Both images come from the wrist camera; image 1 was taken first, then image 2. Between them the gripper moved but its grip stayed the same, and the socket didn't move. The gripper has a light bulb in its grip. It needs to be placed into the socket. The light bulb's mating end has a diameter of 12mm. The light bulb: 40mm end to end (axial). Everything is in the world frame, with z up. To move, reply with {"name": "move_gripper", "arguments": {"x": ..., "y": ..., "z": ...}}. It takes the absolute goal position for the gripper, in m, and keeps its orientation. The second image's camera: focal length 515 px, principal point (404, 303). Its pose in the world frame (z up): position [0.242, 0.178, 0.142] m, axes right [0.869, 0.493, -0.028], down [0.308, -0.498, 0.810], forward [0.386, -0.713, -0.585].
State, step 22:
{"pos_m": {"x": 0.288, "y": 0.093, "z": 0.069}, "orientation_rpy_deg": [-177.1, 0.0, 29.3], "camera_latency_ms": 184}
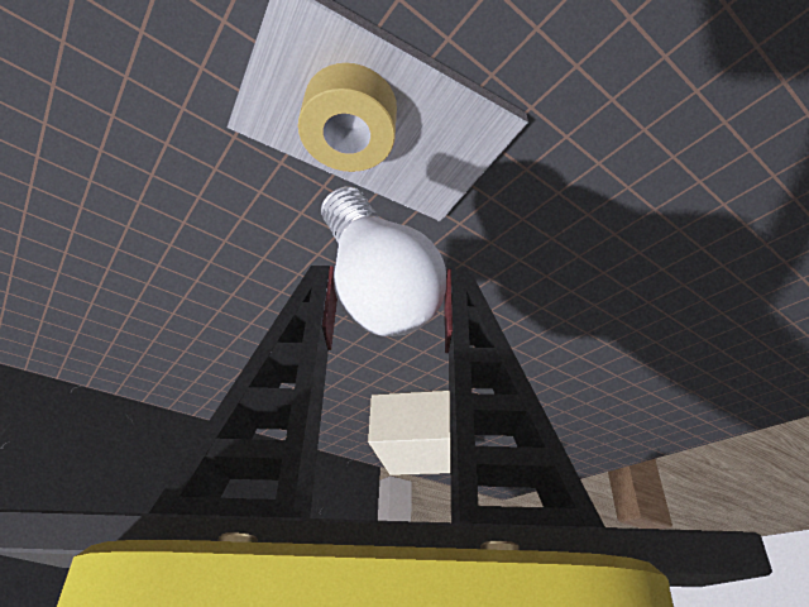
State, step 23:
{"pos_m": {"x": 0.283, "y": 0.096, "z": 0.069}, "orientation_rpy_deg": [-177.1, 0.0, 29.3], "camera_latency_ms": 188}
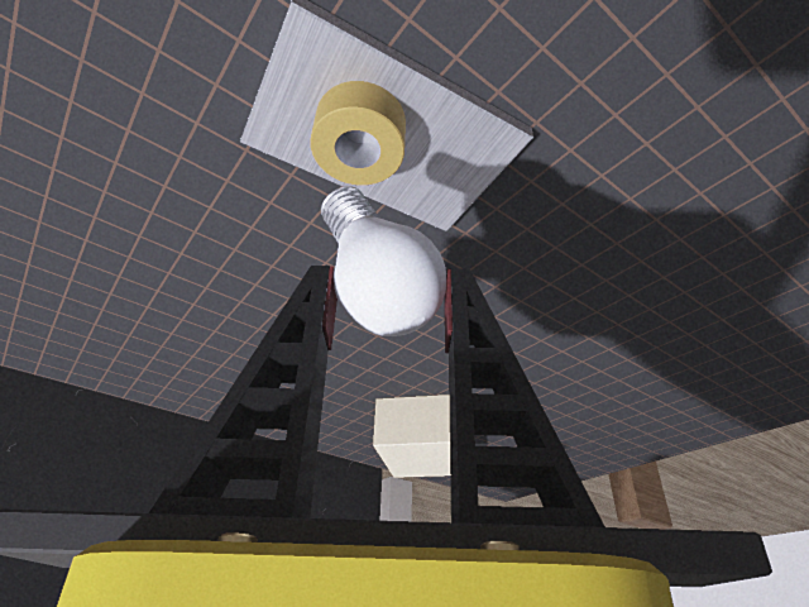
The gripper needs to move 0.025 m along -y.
{"name": "move_gripper", "arguments": {"x": 0.283, "y": 0.071, "z": 0.069}}
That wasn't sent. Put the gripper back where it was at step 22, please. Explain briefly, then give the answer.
Now at {"x": 0.283, "y": 0.096, "z": 0.069}
Move by {"x": 0.005, "y": -0.003, "z": 0.000}
x: 0.283 + 0.005 = 0.288
y: 0.096 - 0.003 = 0.093
z: 0.069 + 0.000 = 0.069
=> {"name": "move_gripper", "arguments": {"x": 0.288, "y": 0.093, "z": 0.069}}
